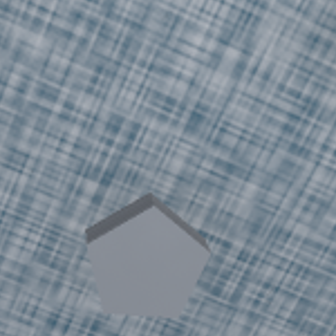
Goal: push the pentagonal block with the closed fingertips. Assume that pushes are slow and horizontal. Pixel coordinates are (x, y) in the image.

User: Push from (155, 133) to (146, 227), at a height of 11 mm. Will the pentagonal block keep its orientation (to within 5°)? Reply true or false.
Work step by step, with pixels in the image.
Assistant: In the image, it goes mostly down.
The center of mass is at (144, 259).
The push's line passes through the center of mass.
Pushing down, through the center of mass, slides it with almost no turn.
Answer: true
